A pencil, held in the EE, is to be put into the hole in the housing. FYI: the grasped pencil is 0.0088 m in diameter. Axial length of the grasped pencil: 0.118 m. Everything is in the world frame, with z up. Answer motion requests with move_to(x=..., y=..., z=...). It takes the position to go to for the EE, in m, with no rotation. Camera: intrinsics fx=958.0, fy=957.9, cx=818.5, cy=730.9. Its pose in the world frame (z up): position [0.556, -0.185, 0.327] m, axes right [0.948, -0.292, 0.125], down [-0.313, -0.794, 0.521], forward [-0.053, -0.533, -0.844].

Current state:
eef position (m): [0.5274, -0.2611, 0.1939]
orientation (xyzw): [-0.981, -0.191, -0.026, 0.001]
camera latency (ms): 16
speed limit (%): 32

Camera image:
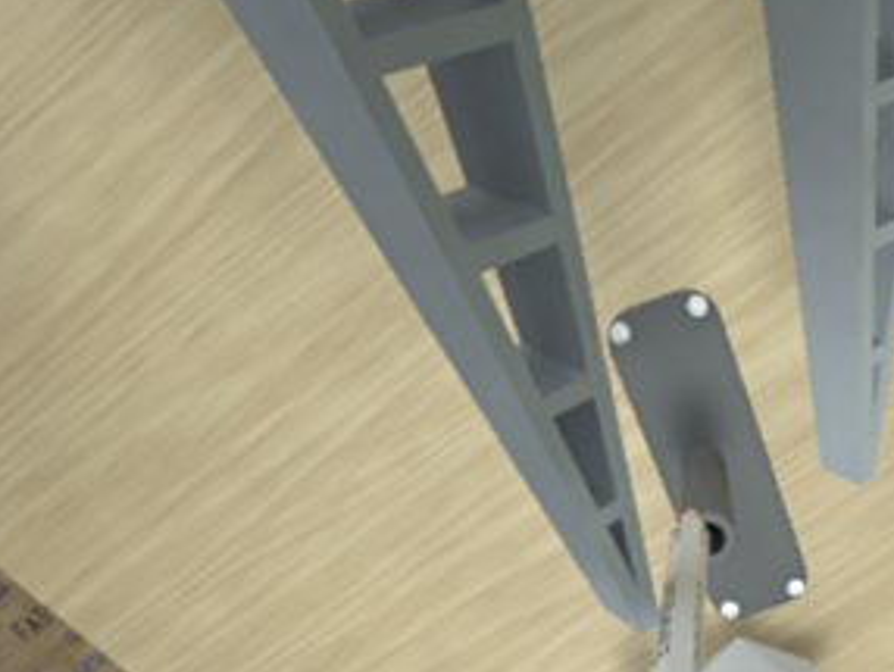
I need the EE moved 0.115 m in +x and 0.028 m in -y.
move_to(x=0.6424, y=-0.2891, z=0.1939)

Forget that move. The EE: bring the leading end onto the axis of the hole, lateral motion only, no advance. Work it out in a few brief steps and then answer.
Now at [0.5274, -0.2611, 0.1939]
Move by [0.0000, -0.0126, 0.0000]
x: 0.5274 + 0.0000 = 0.5274
y: -0.2611 - 0.0126 = -0.2737
z: 0.1939 + 0.0000 = 0.1939
Final answer: move_to(x=0.5274, y=-0.2737, z=0.1939)

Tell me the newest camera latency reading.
16 ms
